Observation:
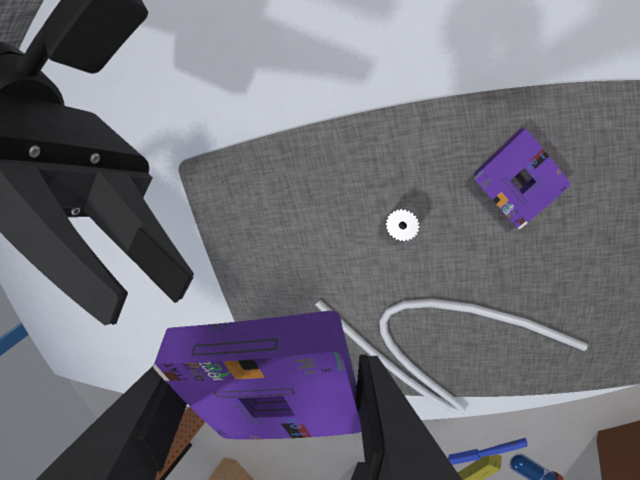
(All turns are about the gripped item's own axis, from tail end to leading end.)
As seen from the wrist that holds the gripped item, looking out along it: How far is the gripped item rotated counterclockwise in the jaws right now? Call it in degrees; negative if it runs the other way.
11
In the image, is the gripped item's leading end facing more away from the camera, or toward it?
Away
